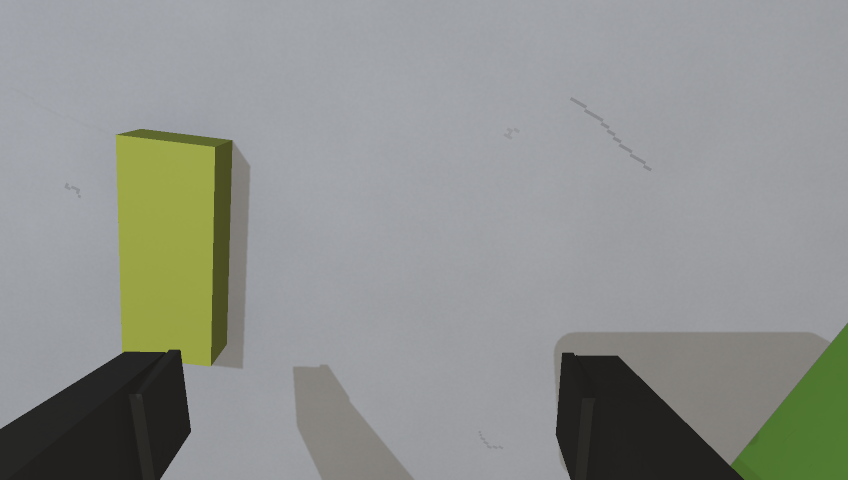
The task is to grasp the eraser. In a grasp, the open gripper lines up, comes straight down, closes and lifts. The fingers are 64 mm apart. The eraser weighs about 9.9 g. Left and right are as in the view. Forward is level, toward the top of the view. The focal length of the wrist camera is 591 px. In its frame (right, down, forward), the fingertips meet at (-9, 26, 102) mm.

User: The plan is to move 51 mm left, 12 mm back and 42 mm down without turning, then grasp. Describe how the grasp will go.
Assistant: It's held firmly, and lifts cleanly.

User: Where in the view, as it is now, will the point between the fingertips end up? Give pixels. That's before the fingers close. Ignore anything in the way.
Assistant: (183, 342)

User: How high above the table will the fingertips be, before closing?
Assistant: 4 mm

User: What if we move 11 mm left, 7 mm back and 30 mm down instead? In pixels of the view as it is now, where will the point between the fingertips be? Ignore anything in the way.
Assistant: (338, 348)
